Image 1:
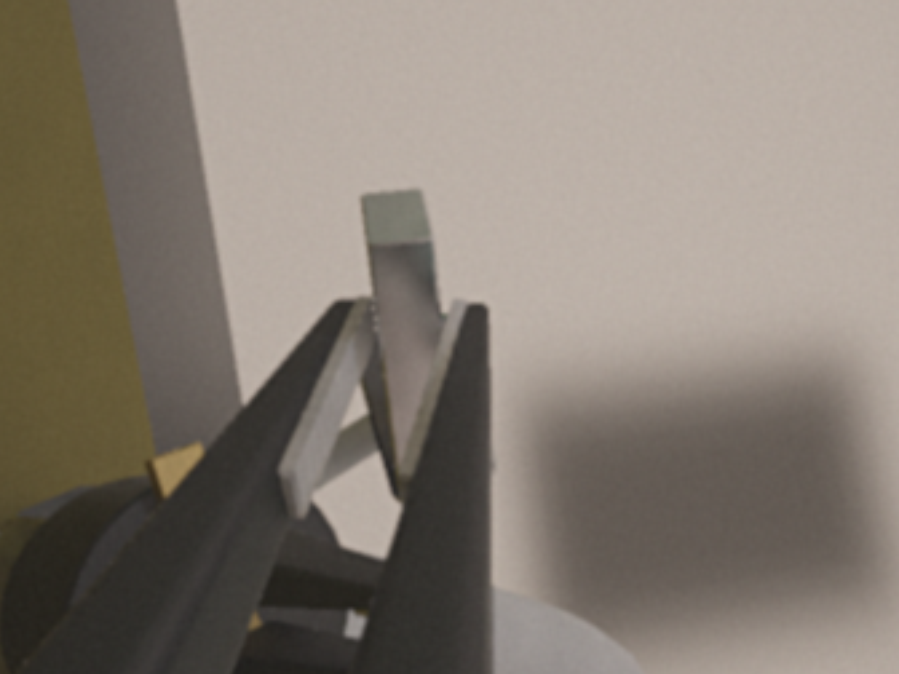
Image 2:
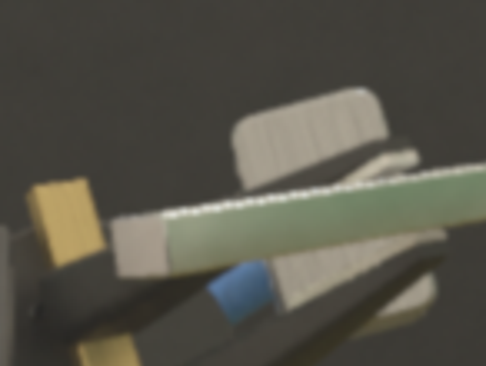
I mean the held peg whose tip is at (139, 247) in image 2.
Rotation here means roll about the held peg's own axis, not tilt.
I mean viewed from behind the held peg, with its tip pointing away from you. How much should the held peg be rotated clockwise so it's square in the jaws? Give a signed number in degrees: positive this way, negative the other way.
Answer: +16.9

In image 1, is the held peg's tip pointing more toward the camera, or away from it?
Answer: Away
